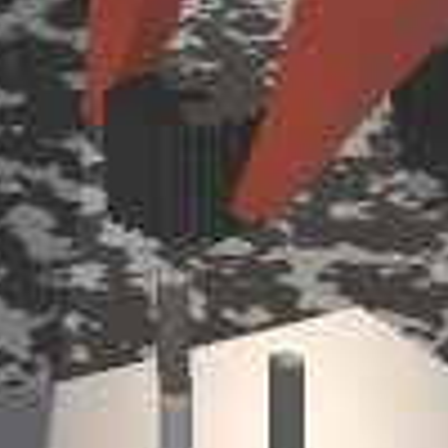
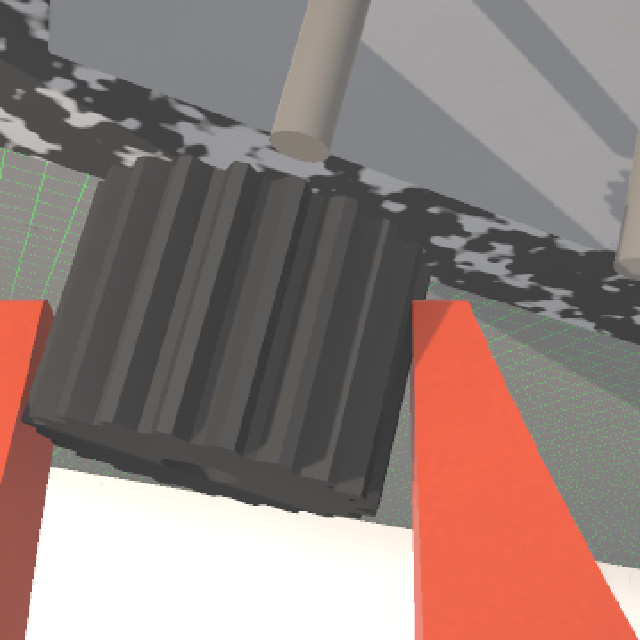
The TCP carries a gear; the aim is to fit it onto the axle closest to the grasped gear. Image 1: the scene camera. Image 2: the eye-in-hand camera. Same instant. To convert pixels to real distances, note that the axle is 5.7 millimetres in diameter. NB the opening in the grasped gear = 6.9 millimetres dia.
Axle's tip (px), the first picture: [172, 278]
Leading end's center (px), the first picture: [190, 208]
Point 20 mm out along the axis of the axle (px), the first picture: [170, 169]
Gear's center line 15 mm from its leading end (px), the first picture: [189, 126]
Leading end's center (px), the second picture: [265, 240]
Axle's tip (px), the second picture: [299, 146]
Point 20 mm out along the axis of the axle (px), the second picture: [243, 349]
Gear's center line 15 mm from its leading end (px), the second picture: [219, 407]
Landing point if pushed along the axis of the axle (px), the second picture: [298, 122]
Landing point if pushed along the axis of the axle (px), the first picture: [191, 269]

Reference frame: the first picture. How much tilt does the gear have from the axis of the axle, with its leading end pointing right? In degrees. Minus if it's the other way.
0

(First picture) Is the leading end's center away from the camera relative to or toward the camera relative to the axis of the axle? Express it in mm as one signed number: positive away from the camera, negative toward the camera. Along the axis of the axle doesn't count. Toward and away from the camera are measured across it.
3.2

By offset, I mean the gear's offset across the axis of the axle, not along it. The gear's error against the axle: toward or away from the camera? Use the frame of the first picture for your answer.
Away

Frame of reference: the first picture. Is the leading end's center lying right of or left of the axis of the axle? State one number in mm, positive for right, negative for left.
3.3

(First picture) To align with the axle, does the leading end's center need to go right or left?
Left

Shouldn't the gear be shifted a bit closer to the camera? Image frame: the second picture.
No

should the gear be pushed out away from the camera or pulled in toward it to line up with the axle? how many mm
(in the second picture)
pushed out away from the camera, 4.6 mm
